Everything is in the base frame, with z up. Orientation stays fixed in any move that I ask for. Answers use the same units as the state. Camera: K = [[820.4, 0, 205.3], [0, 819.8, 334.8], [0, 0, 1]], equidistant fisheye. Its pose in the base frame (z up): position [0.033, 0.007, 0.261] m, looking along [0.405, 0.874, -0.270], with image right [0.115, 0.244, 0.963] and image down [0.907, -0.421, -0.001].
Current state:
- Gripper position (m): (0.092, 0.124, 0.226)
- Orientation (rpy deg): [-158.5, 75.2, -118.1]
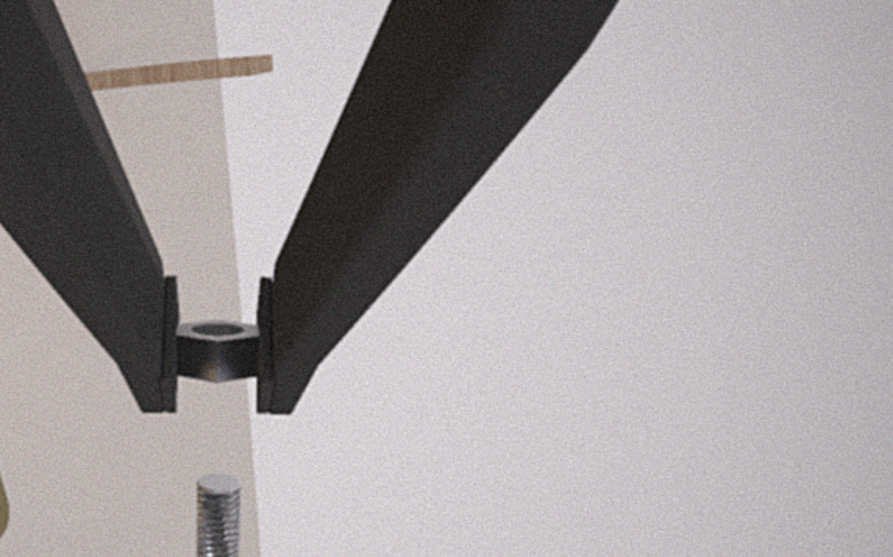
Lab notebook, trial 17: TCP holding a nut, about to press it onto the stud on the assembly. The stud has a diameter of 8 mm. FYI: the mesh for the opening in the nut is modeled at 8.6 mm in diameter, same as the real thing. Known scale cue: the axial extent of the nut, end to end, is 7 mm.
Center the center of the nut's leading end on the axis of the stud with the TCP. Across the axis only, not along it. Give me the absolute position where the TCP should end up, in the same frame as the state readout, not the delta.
(0.093, 0.127, 0.226)
